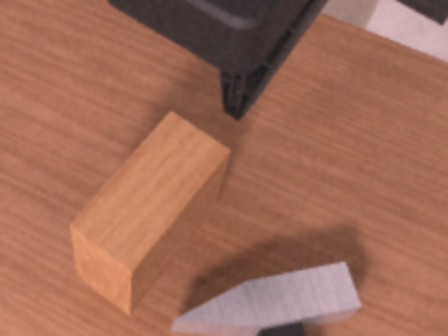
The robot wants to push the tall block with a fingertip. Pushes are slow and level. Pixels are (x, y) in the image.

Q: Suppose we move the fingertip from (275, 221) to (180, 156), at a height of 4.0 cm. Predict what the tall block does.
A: It slides, and turns counterclockwise by about 35° (seen from above).
